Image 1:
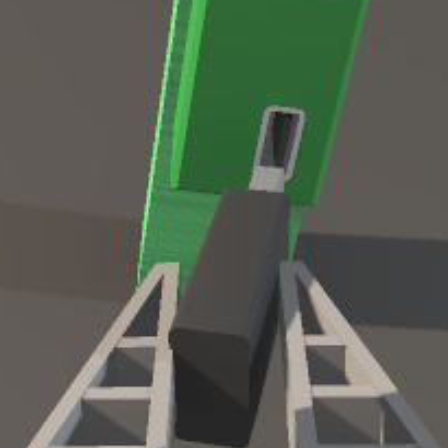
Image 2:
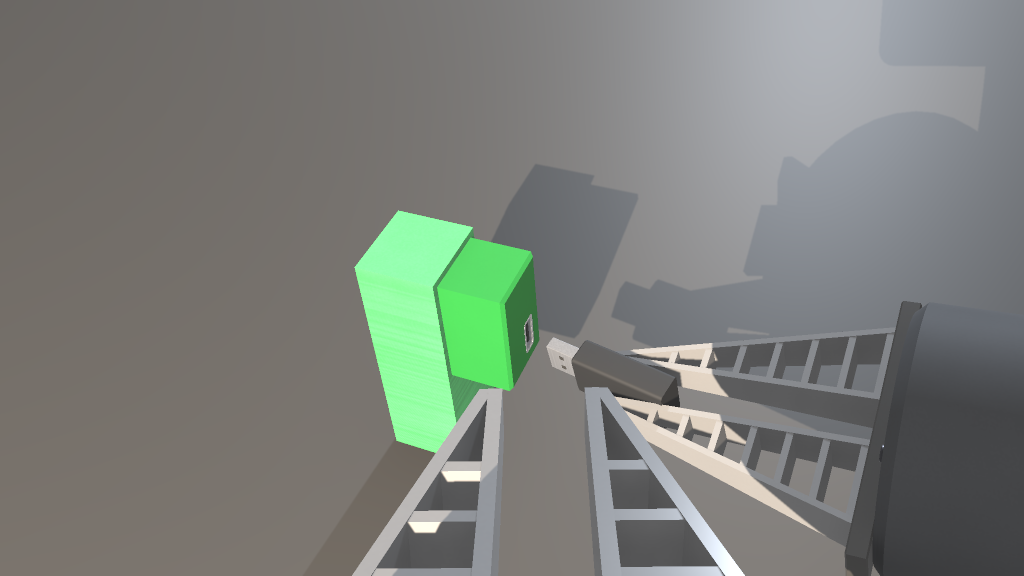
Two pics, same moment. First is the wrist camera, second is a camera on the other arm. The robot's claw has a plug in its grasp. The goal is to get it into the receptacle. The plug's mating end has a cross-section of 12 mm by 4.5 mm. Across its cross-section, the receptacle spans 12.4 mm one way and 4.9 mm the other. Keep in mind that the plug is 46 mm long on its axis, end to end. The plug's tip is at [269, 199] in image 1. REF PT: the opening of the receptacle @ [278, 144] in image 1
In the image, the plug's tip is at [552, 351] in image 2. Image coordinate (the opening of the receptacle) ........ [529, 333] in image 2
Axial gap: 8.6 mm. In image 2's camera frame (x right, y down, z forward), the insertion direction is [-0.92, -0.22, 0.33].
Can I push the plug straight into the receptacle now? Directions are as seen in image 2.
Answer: No. Swing the plug's tail end 8° toward the top of the picture and 10° further from the camera, pivoting on its tip. Twist it 10° clockwise, as seen from its tail end. Move the plug 4.0 mm toward the top of the picture and 3.2 mm nearer to the camera. Then guide it straight in.
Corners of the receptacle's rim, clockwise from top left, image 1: [270, 110], [300, 114], [286, 177], [257, 173]
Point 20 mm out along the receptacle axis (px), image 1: [285, 217]
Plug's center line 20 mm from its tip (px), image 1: [247, 270]
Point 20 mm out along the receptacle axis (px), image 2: [584, 347]
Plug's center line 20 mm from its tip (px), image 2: [602, 373]
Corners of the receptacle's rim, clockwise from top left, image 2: [530, 316], [532, 341], [527, 351], [525, 325]
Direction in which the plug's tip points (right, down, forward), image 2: [-0.81, -0.33, 0.49]
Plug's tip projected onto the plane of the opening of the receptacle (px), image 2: [528, 345]
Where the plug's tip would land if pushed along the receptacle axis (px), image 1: [267, 168]
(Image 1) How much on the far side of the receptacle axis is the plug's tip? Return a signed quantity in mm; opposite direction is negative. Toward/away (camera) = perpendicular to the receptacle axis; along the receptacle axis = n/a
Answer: 4.6
